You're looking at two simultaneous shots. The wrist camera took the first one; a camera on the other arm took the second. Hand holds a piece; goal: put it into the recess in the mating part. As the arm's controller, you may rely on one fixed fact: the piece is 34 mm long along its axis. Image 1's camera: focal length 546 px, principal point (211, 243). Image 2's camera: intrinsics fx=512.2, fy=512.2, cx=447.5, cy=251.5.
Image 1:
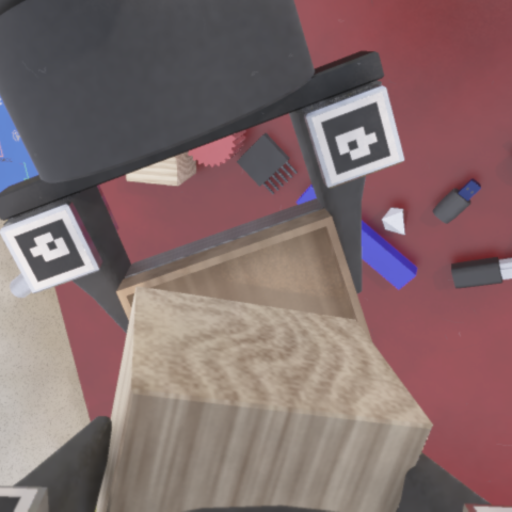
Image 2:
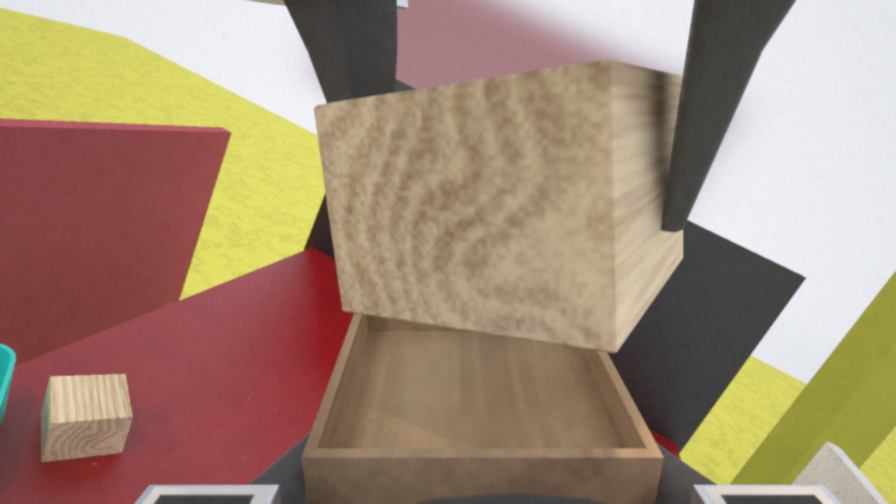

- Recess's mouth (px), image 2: (474, 358)
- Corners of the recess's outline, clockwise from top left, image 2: (366, 301), (572, 301), (647, 448), (316, 448)
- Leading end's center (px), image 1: (224, 397)
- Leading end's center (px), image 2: (523, 284)
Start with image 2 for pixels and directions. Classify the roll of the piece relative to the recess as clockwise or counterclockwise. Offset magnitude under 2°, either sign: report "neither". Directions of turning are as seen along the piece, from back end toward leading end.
Clockwise
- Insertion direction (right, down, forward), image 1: [0.03, -0.26, 0.96]
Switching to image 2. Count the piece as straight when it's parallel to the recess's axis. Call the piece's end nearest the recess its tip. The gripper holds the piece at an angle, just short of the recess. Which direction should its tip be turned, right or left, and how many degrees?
Left, 6 degrees
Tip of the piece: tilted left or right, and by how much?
Right by 6°
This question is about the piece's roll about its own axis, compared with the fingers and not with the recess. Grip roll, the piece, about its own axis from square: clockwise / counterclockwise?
Clockwise
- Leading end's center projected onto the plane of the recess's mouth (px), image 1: (224, 362)
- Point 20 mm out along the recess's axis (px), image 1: (264, 397)
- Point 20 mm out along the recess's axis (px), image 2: (476, 261)
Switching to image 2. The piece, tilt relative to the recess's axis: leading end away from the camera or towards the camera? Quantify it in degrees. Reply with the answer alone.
7° towards
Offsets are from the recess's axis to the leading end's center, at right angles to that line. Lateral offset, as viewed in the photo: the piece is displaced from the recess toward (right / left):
Right
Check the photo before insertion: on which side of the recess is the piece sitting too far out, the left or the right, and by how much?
The right, 8.7 mm
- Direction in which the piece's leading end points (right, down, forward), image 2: [0.09, 0.97, 0.23]
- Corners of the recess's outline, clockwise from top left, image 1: (126, 295), (326, 226), (386, 408), (199, 465)
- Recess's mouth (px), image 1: (259, 353)
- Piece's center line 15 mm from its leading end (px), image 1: (234, 445)
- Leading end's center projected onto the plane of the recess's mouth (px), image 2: (519, 359)
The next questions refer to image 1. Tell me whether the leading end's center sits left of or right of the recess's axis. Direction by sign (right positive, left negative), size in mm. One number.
-8.5
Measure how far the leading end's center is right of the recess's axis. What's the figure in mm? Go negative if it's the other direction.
-8.5
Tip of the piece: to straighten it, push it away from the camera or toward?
Away
